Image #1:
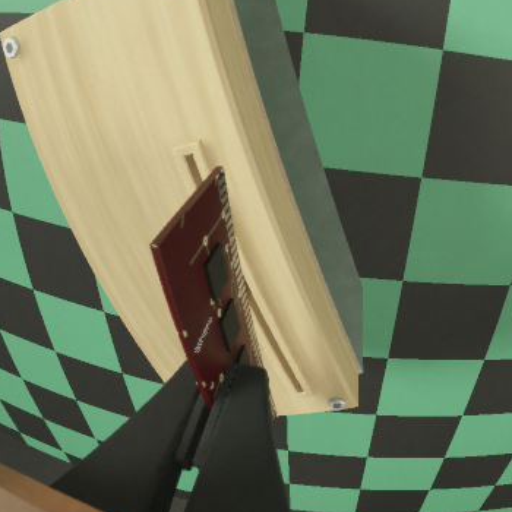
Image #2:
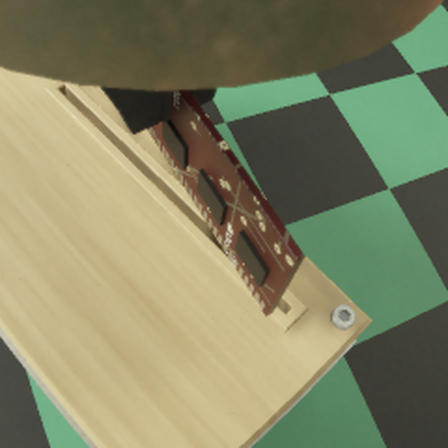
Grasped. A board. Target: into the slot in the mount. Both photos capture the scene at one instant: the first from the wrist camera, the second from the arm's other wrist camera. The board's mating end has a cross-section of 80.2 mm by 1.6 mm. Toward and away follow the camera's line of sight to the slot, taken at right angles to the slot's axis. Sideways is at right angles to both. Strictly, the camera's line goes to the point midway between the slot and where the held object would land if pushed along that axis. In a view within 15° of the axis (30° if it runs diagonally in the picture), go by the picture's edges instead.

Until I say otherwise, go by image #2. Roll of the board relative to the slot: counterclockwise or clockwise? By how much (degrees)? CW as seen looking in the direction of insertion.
Clockwise, 13°

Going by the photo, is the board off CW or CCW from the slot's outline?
It's off 13° CW.

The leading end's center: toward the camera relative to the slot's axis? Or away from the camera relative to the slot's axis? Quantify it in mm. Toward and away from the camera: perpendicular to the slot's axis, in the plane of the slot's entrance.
Away, 1.5 mm

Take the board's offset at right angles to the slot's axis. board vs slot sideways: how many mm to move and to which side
1.2 mm, left

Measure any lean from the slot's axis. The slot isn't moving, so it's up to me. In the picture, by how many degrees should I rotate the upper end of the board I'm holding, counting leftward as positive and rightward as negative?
-2°

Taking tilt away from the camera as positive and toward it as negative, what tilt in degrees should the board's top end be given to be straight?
+2°

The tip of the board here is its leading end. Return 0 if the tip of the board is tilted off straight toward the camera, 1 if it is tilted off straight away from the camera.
1

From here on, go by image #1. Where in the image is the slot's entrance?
(249, 297)

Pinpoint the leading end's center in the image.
(249, 316)

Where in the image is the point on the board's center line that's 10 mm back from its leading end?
(238, 344)

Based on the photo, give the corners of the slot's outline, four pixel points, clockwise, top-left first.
(186, 162), (194, 160), (303, 390), (296, 391)

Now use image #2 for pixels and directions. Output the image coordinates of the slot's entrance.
(163, 186)

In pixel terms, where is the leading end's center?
(170, 160)

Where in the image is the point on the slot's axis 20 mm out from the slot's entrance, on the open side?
(167, 135)

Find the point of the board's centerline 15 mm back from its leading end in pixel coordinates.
(170, 121)

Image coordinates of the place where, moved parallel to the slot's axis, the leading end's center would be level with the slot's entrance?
(169, 181)

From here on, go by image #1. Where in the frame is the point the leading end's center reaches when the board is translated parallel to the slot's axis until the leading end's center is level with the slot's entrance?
(255, 295)

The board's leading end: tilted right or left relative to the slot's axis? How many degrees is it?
Right, 3°

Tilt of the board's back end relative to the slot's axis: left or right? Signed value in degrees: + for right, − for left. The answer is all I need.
-3
